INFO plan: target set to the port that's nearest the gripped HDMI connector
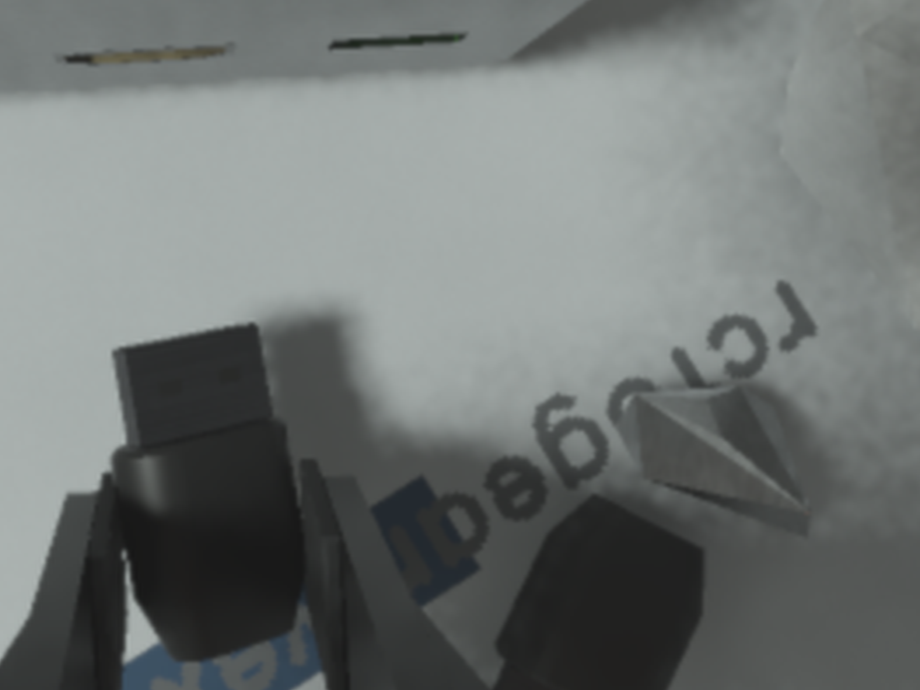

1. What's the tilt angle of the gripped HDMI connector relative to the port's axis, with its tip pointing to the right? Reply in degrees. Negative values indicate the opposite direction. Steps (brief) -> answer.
Tip at (181, 335)
20 mm back along its center line: (217, 551)
If it were straight, that would be at (194, 555)
The difference has a component of 24.0 px to the right
At about 10.91 px/mm, that's 24.0 / 10.91 = 2.2 mm
Its rear end leans asin(2.2 / 20) = 6° that way, so its tip points to the left
Final answer: -6
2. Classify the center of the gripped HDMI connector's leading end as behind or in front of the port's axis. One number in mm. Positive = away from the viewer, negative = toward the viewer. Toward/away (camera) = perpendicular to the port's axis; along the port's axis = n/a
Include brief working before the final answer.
Tip at (181, 335), port at (145, 55)
Gap along the axis ≈ 25.6 mm
Pushed straight in, it lands at (165, 62)
Its miss has a component of 7.2 px away from the viewer
Scale that way ≈ 1.89 px/mm
Offset = 7.2 / 1.89 = 3.8 mm
Final answer: 3.8
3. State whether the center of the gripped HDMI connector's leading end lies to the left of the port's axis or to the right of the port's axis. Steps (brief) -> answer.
Tip at (181, 335), port at (145, 55)
Gap along the axis ≈ 25.6 mm
Pushed straight in, it lands at (165, 62)
Its miss has a component of 18.9 px to the right
Scale that way ≈ 10.83 px/mm
Offset = 18.9 / 10.83 = 1.7 mm
Final answer: Right
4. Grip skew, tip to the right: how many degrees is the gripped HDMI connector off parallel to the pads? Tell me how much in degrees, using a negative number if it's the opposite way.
-6
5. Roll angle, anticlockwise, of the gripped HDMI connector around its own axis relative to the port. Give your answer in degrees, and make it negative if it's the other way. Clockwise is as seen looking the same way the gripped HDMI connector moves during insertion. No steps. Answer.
-28
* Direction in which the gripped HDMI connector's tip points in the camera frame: [-0.17, -0.98, 0.05]
